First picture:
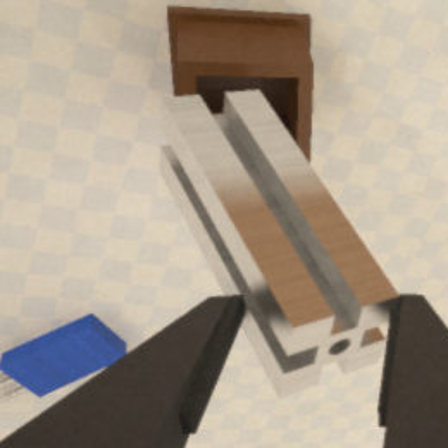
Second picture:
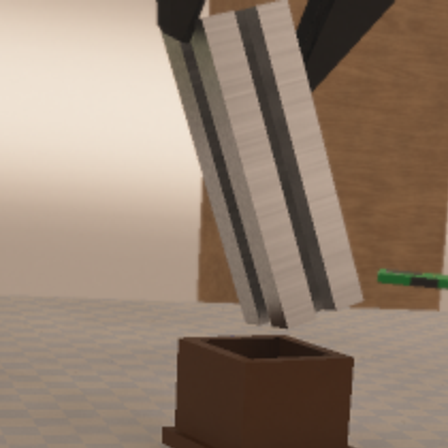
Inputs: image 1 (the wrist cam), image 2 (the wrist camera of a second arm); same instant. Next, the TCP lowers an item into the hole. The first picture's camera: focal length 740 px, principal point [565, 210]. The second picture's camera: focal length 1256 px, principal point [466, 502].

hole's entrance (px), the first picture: [249, 118]
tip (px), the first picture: [209, 130]
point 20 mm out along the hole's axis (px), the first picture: [255, 165]
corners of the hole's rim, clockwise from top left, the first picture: [195, 75], [298, 77], [296, 155], [200, 157]
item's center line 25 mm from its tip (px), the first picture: [254, 204]
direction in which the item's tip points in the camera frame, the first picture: [-0.59, -0.66, 0.47]
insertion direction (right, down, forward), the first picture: [-0.37, -0.60, 0.71]
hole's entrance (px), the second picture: [266, 347]
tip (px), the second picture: [304, 312]
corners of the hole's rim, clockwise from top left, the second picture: [198, 340], [279, 337], [333, 355], [250, 359]
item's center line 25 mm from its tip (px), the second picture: [274, 202]
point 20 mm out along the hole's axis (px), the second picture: [271, 257]
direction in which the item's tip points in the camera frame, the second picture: [0.21, 0.91, 0.37]
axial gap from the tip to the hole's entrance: 8.1 mm
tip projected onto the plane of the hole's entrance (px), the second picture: [301, 347]
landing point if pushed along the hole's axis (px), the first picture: [208, 112]

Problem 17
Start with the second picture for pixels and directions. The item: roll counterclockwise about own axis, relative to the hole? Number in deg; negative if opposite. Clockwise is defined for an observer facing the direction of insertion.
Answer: -4

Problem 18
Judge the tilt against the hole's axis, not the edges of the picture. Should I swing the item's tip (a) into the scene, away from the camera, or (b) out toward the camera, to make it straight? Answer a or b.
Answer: b

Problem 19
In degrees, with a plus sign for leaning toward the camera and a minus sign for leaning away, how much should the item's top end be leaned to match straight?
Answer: -3°

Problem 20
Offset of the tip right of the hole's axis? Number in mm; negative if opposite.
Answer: 8.0

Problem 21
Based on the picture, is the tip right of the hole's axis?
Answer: yes

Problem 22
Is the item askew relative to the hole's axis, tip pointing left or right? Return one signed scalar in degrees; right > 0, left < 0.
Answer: 19

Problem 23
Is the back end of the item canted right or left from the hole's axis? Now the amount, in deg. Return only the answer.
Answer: left, 19 deg

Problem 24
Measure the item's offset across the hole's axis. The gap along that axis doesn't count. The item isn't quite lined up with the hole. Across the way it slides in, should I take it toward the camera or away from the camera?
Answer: toward

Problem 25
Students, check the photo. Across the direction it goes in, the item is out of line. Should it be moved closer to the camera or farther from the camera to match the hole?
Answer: Closer

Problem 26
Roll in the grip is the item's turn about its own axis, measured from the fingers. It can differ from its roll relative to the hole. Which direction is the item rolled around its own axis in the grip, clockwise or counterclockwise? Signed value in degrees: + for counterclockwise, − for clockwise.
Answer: -17

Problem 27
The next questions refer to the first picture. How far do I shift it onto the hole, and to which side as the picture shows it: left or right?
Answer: 8.5 mm to the right

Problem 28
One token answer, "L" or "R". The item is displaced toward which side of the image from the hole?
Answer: L

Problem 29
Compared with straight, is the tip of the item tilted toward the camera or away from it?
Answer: The tip is tilted 9° toward the camera.

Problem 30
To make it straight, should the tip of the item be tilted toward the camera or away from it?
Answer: The tip should be tilted 9° away from the camera.
